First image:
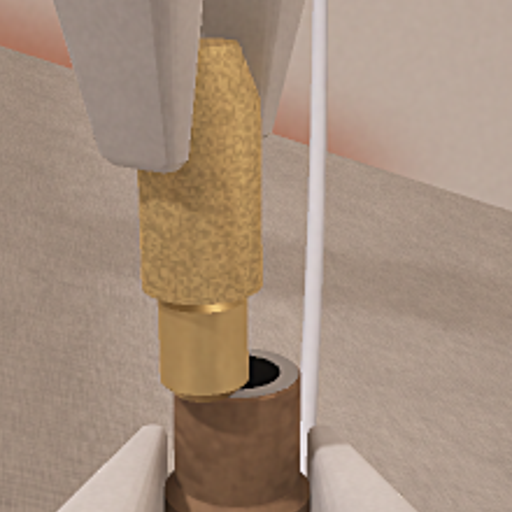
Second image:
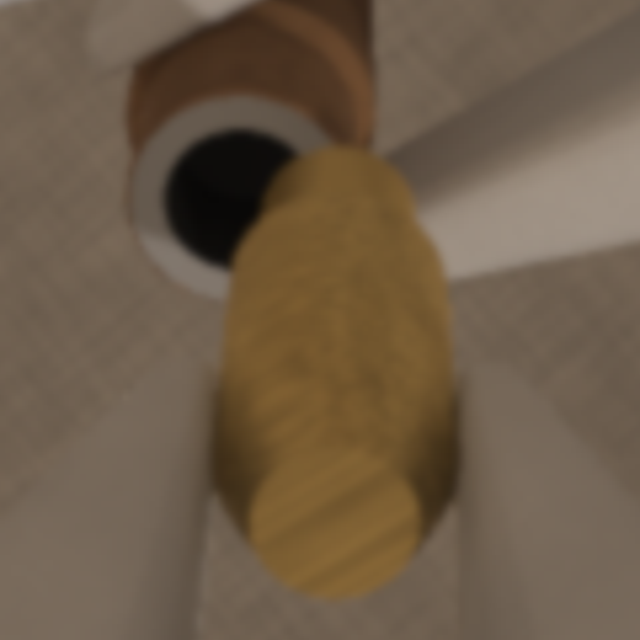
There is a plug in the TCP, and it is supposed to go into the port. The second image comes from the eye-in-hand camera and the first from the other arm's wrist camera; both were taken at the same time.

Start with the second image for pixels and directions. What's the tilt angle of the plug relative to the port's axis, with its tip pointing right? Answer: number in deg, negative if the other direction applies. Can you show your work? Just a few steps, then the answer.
Tip at (339, 208)
30 mm back along its center line: (336, 406)
If it were straight, that would be at (335, 400)
The difference has a component of 1.8 px right
At about 16.07 px/mm, that's 1.8 / 16.07 = 0.1 mm
Its tail end leans asin(0.1 / 30) = 0° that way
Answer: 0
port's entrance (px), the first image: (237, 371)
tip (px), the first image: (204, 389)
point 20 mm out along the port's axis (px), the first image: (237, 226)
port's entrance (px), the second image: (240, 200)
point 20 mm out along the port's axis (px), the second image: (226, 320)
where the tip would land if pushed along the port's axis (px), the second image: (339, 206)
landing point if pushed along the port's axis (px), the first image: (204, 390)
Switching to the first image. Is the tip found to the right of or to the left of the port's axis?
left
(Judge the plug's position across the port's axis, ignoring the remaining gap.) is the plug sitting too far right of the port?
no
